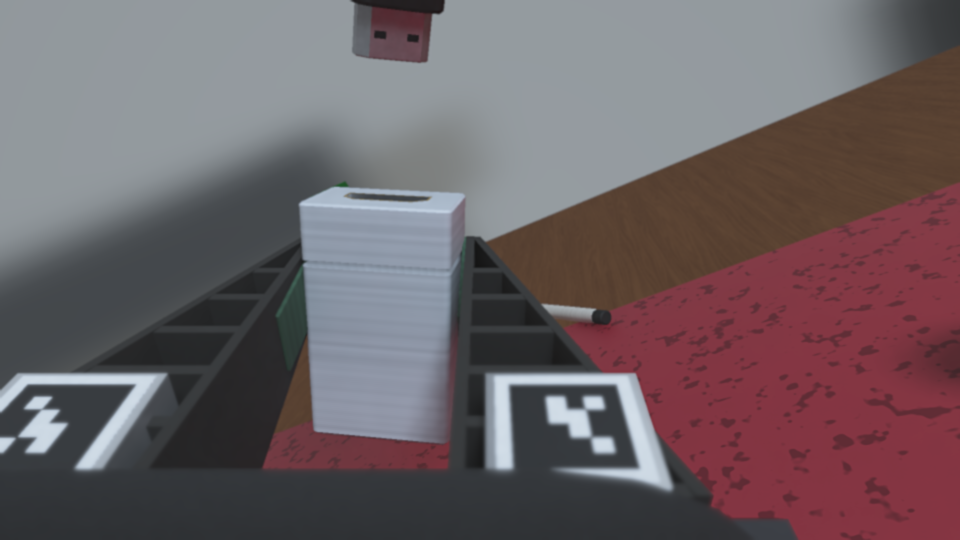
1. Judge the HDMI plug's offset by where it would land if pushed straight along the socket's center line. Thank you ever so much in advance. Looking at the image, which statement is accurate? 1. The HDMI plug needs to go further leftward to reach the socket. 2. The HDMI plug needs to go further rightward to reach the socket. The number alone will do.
1

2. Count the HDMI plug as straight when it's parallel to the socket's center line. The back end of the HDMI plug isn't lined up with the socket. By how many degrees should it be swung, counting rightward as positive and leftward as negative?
-5°

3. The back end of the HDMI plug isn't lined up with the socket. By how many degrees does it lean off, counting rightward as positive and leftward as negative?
+5°

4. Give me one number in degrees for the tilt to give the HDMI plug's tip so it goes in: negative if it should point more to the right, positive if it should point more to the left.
-5°

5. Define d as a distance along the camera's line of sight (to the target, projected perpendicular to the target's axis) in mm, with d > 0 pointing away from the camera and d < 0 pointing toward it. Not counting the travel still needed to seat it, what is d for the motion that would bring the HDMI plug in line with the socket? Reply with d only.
-13.9

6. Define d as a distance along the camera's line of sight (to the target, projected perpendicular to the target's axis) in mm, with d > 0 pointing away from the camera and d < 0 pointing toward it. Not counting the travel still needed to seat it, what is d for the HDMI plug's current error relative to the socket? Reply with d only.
13.9

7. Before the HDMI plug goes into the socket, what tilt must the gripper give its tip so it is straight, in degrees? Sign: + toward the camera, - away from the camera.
+9°
